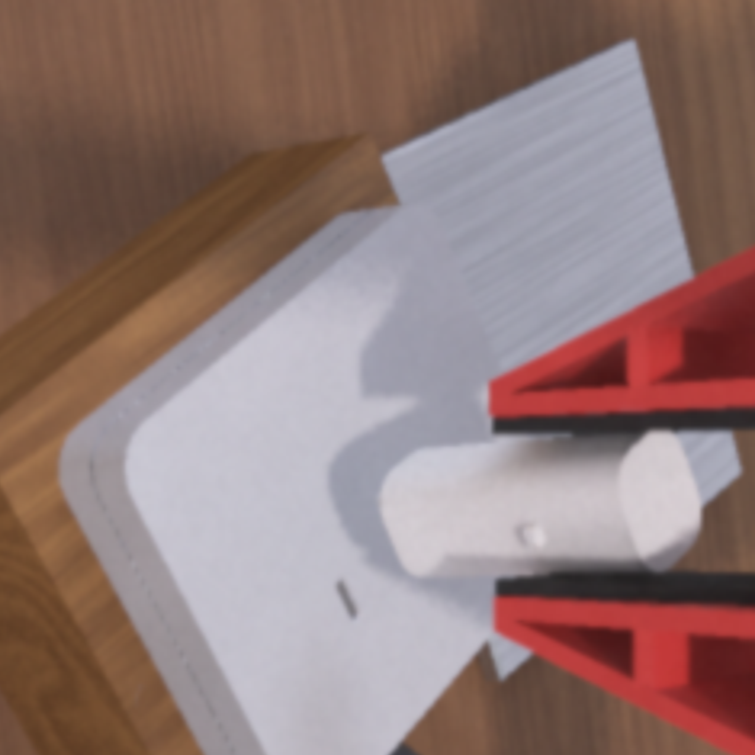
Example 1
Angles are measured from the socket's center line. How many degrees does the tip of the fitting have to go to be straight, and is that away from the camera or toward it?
2°, toward the camera
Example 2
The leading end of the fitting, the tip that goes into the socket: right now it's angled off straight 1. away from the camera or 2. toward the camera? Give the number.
1
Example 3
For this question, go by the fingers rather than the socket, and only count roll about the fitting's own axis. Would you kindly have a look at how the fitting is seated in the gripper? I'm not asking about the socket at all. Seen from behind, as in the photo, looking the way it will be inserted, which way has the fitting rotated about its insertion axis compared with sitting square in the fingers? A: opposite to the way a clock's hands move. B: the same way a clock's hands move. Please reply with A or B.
A
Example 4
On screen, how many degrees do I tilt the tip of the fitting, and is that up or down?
2°, up
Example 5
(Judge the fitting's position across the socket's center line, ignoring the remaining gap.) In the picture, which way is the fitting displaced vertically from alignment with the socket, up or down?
Up
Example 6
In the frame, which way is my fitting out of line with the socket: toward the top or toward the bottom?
top
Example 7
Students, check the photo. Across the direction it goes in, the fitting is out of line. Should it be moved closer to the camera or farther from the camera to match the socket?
Farther
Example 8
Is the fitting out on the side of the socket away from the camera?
No
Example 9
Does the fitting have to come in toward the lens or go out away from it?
out
